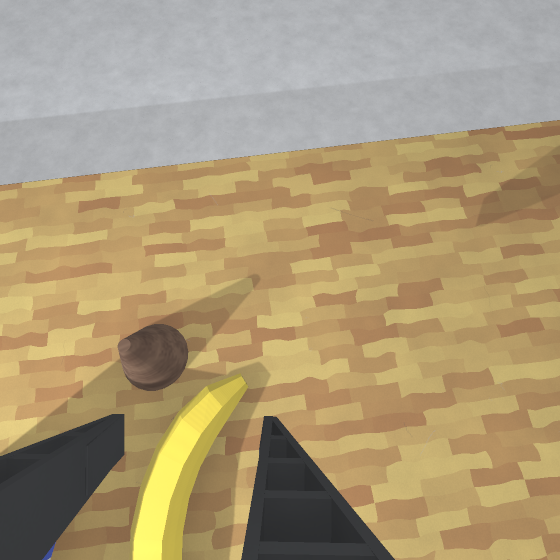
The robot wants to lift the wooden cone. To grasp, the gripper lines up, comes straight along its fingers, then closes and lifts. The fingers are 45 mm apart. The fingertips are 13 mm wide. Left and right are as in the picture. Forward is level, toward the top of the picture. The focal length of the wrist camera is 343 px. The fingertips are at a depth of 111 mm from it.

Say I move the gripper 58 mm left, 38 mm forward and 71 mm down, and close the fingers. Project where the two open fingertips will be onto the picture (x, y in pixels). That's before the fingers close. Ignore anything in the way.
(86, 348) and (166, 349)

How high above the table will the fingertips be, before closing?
46 mm

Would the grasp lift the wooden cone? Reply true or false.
true
